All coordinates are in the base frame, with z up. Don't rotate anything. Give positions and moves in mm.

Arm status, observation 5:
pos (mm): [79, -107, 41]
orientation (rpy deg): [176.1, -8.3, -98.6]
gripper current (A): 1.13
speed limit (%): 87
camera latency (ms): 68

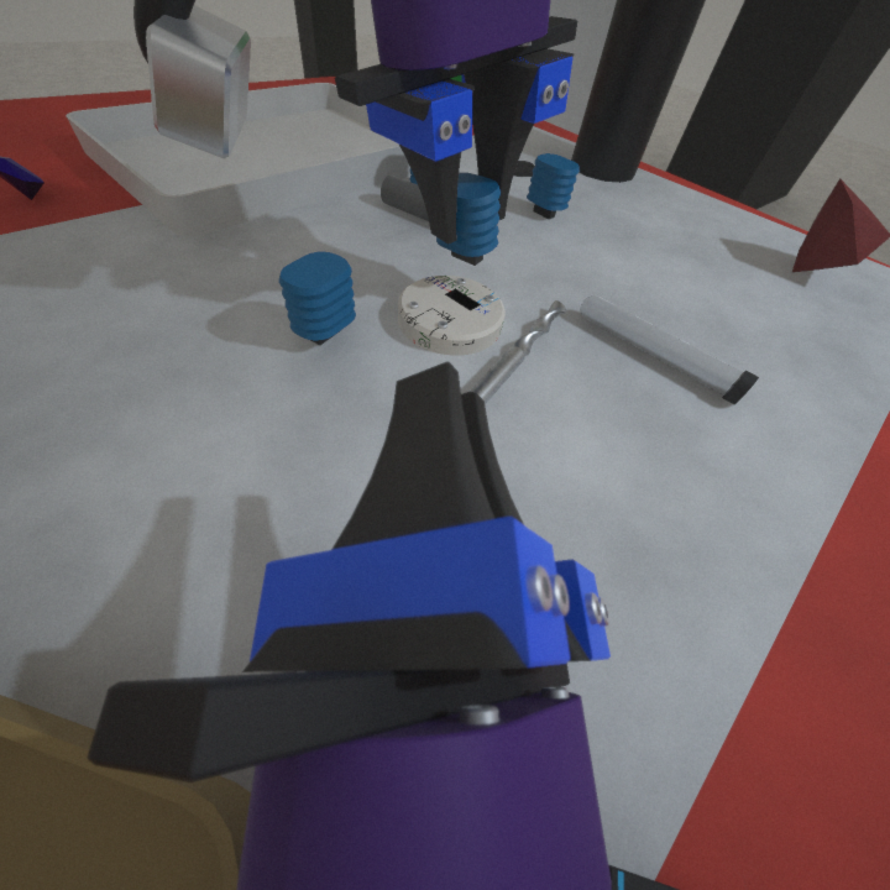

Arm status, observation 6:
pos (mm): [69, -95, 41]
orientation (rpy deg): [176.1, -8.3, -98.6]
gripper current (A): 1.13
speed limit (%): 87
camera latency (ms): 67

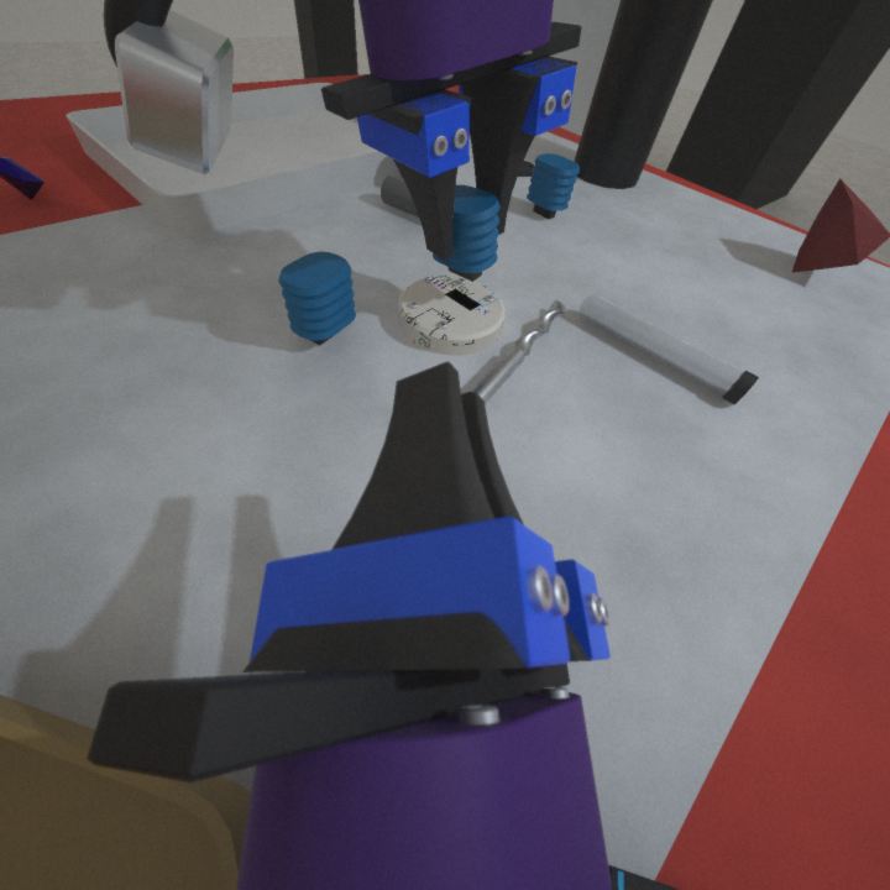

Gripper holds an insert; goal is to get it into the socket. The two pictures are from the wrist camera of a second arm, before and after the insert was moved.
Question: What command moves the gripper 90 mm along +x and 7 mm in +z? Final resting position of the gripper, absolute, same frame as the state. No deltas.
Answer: [159, -95, 48]
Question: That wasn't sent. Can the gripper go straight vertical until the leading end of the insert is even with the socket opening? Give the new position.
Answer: [69, -95, 28]
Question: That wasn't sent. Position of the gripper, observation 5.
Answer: [79, -107, 41]
